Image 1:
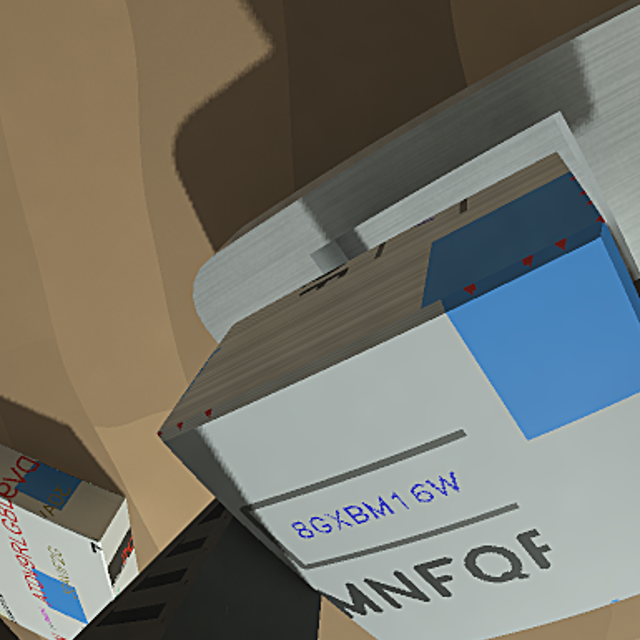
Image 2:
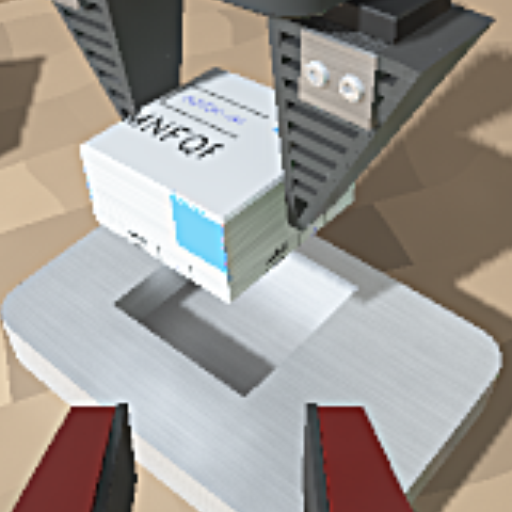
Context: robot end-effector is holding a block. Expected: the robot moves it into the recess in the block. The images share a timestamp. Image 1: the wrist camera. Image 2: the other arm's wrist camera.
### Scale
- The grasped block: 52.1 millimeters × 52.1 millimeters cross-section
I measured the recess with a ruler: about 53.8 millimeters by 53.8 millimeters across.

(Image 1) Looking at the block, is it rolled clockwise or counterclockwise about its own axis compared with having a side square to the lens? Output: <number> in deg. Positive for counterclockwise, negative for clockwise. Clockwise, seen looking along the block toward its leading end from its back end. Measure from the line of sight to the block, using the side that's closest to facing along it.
28
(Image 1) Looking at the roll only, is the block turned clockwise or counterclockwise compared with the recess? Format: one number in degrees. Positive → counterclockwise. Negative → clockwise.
-1
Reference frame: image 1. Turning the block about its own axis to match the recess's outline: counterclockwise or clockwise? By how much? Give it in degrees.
1 degree counterclockwise
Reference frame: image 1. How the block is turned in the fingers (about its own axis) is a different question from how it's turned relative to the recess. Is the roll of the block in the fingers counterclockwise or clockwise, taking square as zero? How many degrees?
1 degree clockwise
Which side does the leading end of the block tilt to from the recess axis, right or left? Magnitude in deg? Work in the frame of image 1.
2 degrees right
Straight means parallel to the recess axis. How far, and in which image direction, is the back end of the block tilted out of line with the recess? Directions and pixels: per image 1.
2° to the left
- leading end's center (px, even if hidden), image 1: [471, 385]
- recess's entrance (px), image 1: [500, 300]
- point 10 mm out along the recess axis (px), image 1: [504, 324]
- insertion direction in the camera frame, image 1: [0.03, -0.38, 0.92]
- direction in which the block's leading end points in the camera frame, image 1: [0.06, -0.40, 0.92]
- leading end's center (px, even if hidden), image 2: [224, 211]
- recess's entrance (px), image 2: [235, 295]
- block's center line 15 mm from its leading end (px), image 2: [221, 169]
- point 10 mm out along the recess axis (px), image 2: [234, 272]
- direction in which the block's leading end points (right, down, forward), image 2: [0.04, 0.67, 0.74]
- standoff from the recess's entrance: 28.7 mm
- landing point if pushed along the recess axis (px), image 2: [228, 281]
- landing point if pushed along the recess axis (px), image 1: [467, 301]
